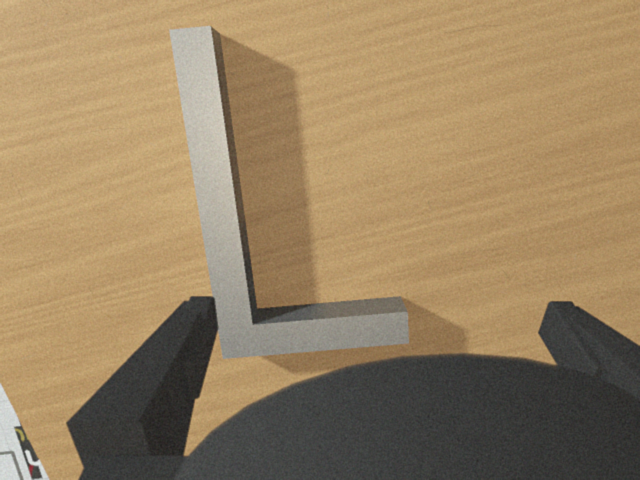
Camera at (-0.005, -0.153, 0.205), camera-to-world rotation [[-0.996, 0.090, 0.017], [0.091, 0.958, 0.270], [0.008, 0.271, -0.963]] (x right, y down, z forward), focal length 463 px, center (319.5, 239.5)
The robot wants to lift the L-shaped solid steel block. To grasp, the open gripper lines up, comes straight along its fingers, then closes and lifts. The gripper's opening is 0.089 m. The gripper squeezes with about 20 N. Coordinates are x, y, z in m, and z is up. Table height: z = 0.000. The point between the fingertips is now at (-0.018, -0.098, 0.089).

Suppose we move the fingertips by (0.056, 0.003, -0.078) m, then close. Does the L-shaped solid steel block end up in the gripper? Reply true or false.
true

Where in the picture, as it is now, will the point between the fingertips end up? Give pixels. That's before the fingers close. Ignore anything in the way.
(230, 257)

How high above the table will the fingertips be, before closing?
0.012 m

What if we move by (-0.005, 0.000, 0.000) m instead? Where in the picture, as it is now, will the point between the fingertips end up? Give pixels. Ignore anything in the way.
(398, 313)

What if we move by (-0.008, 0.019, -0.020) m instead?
(401, 340)

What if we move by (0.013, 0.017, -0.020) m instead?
(333, 340)

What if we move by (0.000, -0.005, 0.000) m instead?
(379, 297)

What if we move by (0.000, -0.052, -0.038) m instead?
(355, 115)

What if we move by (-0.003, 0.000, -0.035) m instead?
(374, 270)

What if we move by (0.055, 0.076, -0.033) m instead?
(239, 469)
